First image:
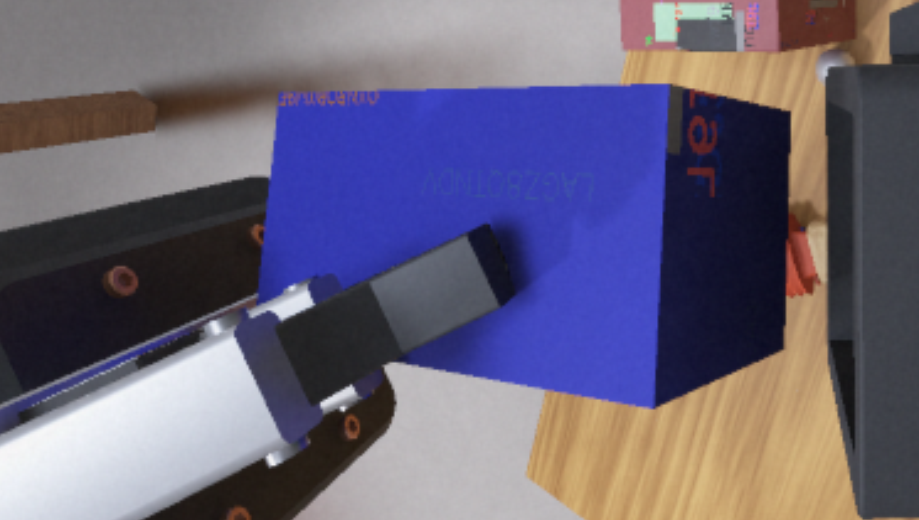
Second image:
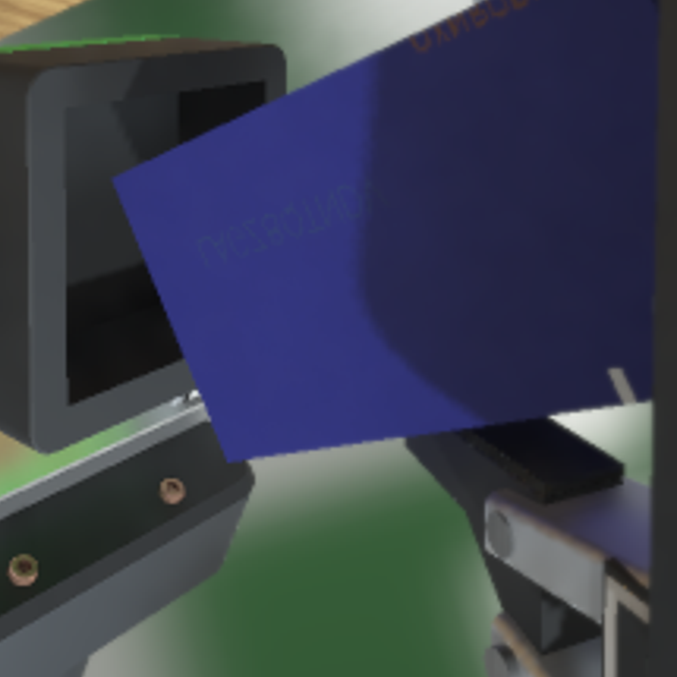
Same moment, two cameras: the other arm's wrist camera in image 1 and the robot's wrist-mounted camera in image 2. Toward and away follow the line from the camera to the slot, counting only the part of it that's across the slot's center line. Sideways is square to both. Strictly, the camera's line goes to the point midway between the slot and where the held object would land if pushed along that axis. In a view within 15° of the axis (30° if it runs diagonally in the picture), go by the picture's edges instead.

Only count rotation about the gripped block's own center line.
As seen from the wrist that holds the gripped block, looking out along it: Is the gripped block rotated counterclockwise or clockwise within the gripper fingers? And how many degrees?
Counterclockwise, 8.4°
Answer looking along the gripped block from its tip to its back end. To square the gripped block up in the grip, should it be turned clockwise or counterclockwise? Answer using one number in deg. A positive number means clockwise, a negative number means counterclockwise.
-8.4
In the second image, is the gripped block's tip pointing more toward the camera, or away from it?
Away
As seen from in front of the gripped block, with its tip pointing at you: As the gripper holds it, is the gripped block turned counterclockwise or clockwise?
Clockwise
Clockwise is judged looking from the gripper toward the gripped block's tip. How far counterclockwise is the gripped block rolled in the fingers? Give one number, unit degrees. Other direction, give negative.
8.4
